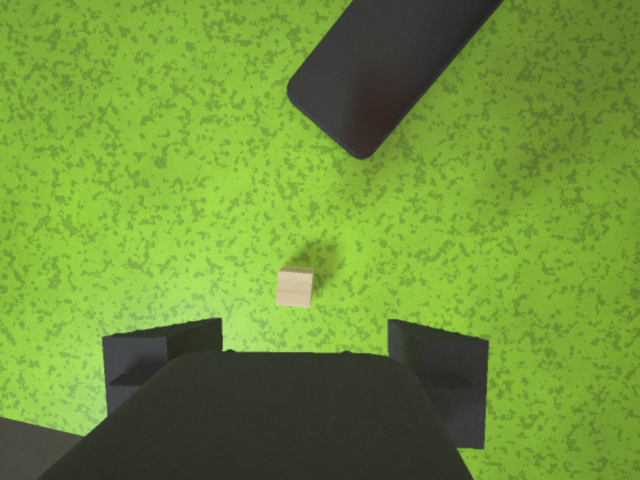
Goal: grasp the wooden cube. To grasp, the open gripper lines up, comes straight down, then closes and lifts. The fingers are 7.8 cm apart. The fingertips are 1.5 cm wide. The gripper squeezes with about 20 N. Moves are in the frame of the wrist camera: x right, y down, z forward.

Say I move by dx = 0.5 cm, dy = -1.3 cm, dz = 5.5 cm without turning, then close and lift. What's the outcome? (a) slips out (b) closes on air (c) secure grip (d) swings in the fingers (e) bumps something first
c

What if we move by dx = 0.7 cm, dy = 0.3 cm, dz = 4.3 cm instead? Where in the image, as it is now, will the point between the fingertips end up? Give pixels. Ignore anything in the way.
(318, 316)

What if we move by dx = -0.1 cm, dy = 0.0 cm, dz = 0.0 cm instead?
(302, 333)

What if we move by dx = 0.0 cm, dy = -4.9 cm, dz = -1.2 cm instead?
(302, 228)
